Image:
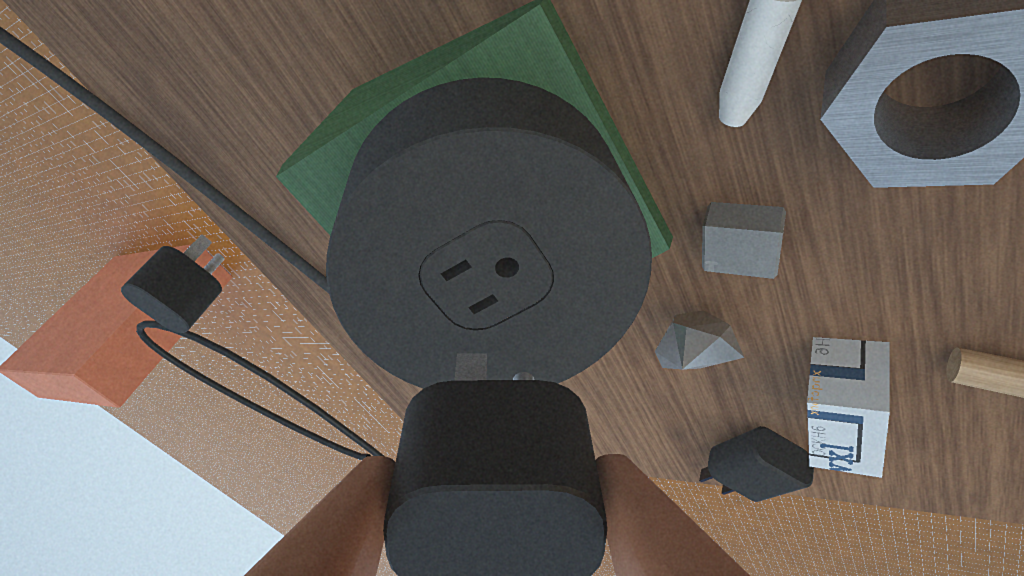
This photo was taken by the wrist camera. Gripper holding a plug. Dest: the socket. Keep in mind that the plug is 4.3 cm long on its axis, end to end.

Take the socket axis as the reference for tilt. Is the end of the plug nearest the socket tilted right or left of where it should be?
right

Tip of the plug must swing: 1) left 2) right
1

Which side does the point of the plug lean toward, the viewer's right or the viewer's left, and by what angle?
The viewer's right, 3°

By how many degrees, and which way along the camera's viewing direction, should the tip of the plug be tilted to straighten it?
7° toward the camera

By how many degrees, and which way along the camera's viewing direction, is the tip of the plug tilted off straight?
7° away from the camera

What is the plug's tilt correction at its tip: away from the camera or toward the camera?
The tip needs 7° toward the camera.

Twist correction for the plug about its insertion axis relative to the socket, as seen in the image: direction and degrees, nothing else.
counterclockwise 32°

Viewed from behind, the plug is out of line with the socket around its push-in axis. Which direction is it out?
Clockwise

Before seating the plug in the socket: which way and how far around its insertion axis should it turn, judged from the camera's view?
counterclockwise 32°

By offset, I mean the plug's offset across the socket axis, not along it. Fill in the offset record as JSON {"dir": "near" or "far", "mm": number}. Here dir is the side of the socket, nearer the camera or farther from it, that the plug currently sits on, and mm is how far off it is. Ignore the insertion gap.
{"dir": "far", "mm": 5.4}

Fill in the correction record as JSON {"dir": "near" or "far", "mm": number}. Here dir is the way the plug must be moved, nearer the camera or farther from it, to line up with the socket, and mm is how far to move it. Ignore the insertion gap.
{"dir": "near", "mm": 5.4}
